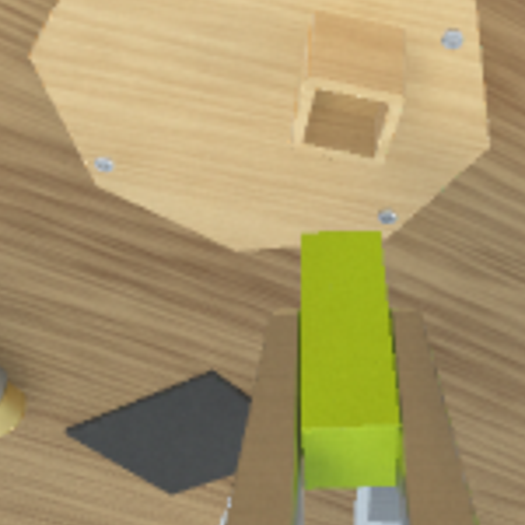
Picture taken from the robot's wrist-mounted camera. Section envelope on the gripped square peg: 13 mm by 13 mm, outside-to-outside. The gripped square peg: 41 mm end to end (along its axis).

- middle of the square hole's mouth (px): [345, 124]
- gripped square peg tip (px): [341, 260]
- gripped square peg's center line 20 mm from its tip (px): [345, 346]
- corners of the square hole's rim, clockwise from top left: [315, 89], [390, 104], [373, 158], [302, 144]
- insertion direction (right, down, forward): [0.04, -0.74, 0.67]
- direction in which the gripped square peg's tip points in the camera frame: [-0.04, -0.63, 0.78]
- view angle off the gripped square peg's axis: 41°
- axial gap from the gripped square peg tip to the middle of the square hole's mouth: 39.2 mm
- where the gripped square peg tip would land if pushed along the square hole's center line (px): [352, 108]
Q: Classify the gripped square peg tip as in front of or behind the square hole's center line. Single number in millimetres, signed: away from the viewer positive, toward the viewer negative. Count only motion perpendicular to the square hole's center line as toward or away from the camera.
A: -4.5
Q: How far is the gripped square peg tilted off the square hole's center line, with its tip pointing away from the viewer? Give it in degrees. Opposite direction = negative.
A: +9
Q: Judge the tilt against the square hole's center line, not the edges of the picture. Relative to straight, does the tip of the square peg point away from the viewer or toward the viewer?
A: away
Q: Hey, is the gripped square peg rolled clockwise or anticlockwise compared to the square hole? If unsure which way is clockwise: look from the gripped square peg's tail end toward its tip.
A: anticlockwise
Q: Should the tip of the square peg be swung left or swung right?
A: It should be swung right.
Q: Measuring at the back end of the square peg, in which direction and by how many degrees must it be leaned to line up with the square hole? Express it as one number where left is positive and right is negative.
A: +4°
